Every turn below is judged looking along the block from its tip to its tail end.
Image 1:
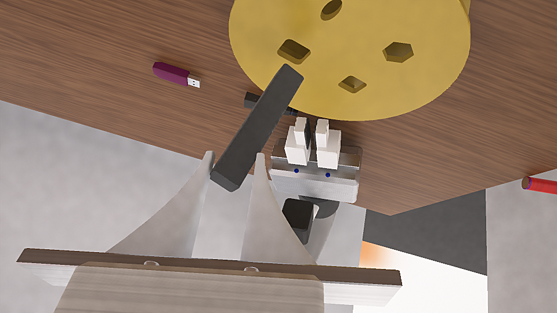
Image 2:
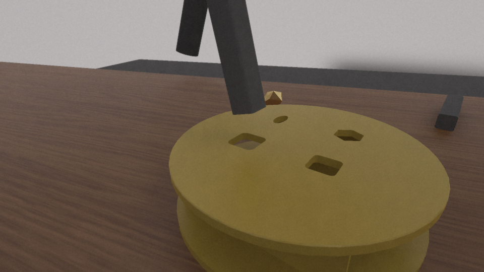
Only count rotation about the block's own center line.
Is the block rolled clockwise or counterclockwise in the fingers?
Counterclockwise
